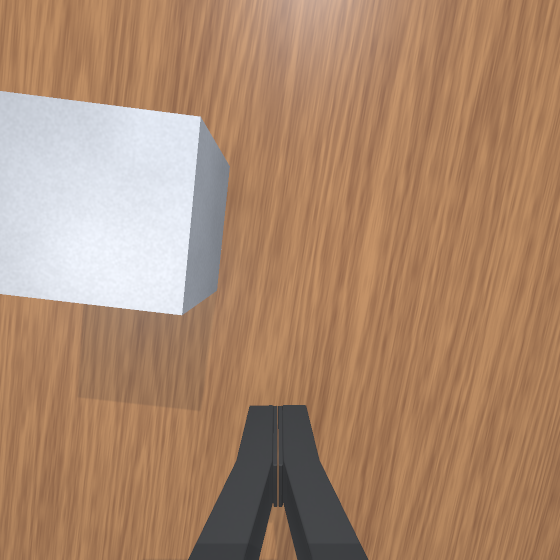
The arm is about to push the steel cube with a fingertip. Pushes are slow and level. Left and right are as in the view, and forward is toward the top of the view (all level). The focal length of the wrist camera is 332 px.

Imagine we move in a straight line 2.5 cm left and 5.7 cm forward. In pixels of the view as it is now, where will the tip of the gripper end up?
(191, 242)

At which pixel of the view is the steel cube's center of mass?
(134, 216)

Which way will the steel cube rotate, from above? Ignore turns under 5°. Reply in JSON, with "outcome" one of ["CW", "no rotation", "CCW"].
{"outcome": "CCW"}
